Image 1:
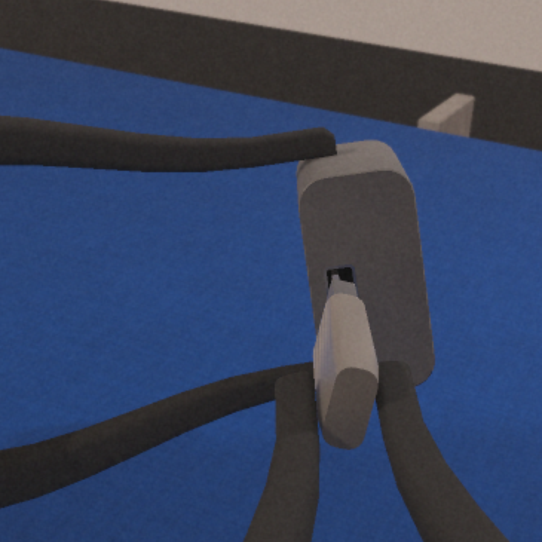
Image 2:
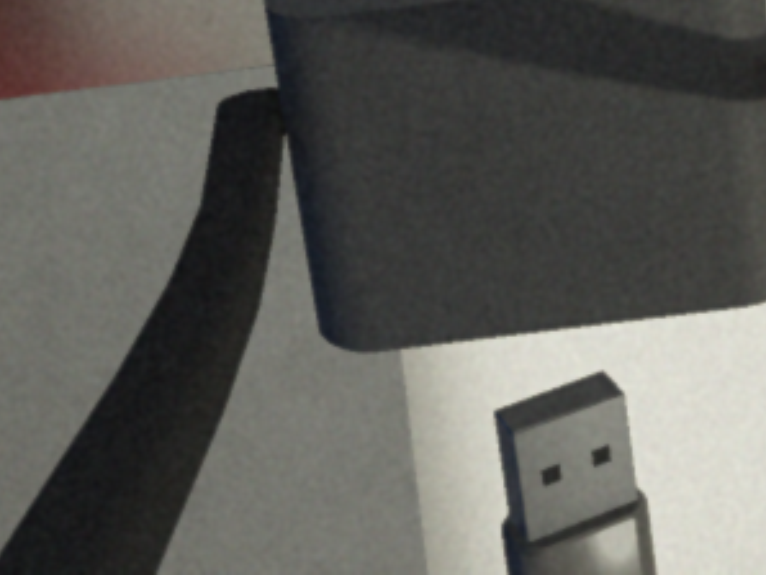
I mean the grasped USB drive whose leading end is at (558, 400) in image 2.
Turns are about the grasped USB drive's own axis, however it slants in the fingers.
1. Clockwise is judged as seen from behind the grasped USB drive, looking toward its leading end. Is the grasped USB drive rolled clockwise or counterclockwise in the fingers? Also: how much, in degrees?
22° clockwise

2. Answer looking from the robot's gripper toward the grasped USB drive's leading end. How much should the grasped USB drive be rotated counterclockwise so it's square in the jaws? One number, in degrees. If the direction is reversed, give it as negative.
22

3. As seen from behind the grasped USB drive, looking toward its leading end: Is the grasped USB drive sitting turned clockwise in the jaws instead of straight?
Yes

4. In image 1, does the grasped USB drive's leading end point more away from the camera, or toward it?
Away

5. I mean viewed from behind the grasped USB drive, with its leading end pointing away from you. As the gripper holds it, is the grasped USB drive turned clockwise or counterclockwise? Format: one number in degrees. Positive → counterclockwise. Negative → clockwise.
-22
